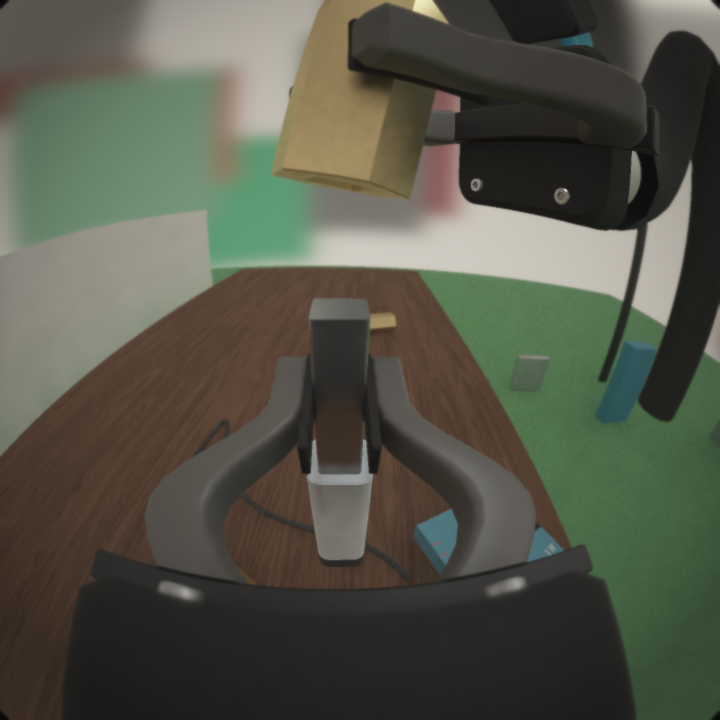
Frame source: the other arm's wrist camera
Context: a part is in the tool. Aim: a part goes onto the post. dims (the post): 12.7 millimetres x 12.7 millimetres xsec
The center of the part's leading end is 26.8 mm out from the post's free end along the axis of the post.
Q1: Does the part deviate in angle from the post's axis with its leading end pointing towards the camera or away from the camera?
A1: towards
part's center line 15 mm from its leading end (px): [353, 120]
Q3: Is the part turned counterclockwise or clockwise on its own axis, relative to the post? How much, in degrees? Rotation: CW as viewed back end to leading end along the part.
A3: 20 degrees counterclockwise
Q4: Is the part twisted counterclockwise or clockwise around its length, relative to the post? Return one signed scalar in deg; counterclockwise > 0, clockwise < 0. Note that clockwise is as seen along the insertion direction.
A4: 20
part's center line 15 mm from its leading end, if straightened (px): [340, 117]
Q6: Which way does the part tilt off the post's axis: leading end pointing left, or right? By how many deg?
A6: 10 degrees left
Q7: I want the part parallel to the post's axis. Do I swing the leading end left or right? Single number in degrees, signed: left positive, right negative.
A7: -10
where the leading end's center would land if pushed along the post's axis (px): [336, 301]
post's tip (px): [339, 308]
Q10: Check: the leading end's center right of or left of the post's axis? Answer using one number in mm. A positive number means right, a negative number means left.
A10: -0.8
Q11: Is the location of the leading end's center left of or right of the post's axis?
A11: left
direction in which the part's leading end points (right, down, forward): [-0.21, 0.88, 0.42]
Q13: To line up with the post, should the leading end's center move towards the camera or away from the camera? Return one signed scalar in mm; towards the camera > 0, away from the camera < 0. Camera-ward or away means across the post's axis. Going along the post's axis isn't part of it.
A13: 4.1
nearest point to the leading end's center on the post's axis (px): [342, 183]
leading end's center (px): [338, 184]
